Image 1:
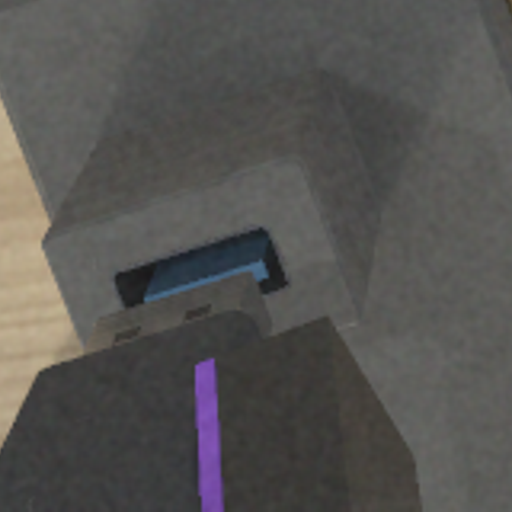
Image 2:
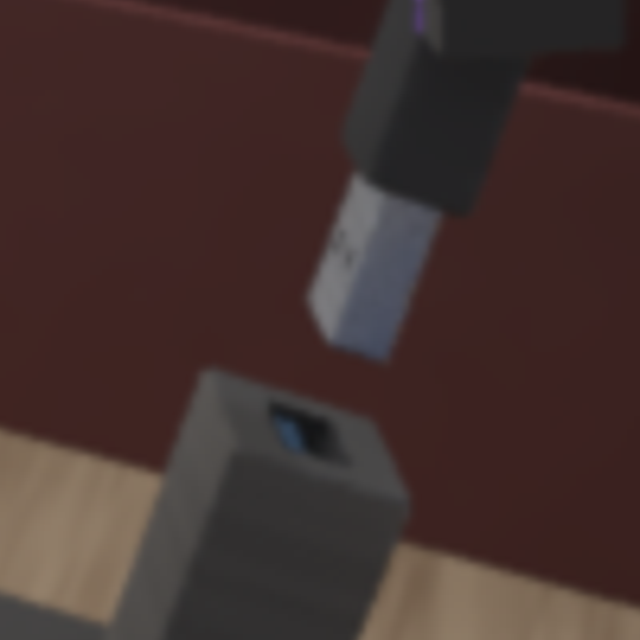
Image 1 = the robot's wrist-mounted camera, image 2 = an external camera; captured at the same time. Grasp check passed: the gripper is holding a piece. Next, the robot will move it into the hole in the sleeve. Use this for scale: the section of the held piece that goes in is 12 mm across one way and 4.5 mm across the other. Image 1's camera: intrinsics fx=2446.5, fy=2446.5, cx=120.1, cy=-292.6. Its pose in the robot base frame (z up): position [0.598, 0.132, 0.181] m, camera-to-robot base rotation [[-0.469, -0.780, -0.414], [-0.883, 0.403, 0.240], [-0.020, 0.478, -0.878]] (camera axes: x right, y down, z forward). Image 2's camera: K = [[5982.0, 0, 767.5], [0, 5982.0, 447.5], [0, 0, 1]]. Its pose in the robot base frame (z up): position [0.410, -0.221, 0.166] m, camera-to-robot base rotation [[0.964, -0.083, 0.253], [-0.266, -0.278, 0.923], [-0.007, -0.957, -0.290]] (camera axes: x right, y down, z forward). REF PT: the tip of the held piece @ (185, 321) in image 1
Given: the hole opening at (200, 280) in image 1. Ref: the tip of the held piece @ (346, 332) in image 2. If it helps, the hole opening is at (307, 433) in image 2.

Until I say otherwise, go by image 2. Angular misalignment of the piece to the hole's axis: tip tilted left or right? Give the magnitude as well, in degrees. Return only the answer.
right, 0.2°
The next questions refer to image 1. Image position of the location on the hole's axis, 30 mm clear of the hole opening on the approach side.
(135, 459)
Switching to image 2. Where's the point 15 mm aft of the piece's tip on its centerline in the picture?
(418, 140)
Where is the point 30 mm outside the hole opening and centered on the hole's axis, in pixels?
(451, 50)
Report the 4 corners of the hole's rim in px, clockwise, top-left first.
(265, 399), (328, 419), (349, 468), (285, 447)
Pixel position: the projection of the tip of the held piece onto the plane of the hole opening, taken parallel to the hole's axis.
(308, 434)
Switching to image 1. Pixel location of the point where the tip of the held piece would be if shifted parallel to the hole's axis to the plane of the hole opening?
(200, 279)
